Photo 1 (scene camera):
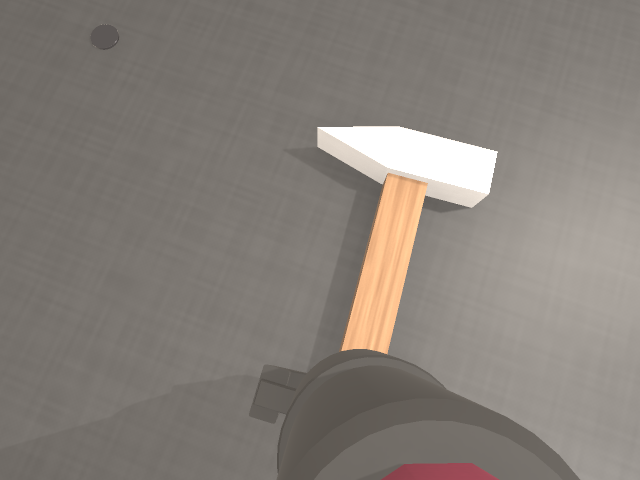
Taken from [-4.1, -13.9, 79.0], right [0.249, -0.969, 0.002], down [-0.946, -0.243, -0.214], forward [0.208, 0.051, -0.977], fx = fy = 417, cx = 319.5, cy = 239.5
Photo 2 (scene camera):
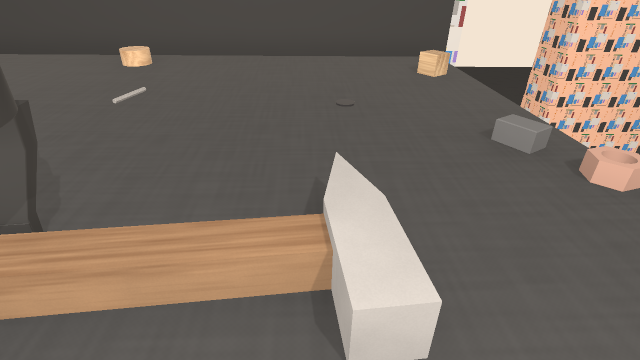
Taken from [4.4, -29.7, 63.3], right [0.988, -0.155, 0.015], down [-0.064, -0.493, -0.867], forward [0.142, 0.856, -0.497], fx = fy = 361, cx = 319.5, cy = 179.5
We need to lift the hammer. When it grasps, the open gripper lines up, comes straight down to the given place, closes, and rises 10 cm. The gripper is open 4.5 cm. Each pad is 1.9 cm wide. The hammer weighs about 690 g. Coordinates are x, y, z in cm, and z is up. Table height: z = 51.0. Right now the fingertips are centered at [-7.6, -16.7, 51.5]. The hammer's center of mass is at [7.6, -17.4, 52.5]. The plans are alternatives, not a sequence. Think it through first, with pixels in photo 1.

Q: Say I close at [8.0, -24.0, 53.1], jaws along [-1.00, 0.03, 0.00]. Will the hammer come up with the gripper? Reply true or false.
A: Open fingertips: [507, 219] and [520, 156]
Their height above the table: 2.1 cm
Way in: clear.
Between the pads: nothing. They close 0.9 cm to the side of it.
Answer: false

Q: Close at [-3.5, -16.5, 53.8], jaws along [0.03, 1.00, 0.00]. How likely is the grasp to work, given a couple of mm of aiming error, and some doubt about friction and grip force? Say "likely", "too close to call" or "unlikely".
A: Open fingertips: [328, 322] and [402, 344]
Their height above the table: 2.8 cm
Way in: clear.
Between the pads: nothing. They close 0.5 cm short of it.
Answer: unlikely
